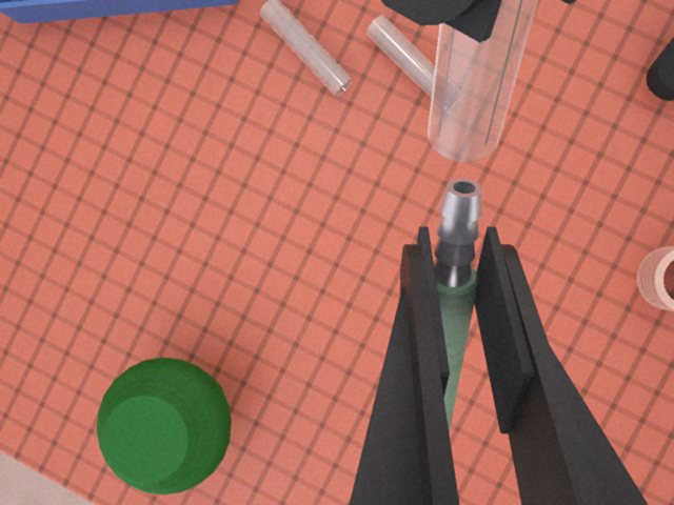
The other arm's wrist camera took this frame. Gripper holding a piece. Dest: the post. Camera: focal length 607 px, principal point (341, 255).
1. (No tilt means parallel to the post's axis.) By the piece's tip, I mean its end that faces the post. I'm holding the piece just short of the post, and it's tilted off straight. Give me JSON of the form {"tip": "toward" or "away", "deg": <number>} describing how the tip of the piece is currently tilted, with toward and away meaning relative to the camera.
{"tip": "away", "deg": 22}

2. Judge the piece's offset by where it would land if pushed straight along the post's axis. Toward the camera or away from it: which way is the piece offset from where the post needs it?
Away

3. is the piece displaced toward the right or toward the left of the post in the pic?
toward the left

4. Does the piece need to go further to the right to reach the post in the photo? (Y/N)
Y

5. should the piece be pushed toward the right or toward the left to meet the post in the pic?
toward the right

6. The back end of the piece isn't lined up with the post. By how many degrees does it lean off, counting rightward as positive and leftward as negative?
+2°

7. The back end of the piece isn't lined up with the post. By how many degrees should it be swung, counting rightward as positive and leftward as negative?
-2°

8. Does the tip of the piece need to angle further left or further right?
Further right
